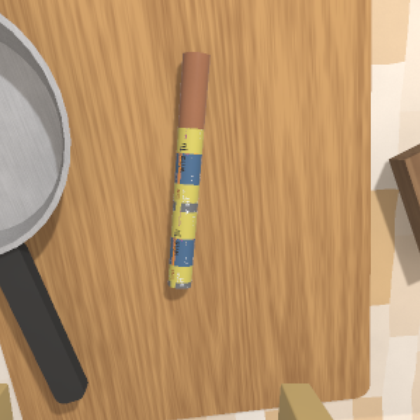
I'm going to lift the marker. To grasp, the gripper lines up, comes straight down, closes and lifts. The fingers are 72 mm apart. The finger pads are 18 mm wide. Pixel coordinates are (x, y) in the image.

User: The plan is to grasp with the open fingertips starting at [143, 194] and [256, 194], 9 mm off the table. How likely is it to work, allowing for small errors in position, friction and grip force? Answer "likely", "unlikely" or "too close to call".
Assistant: too close to call
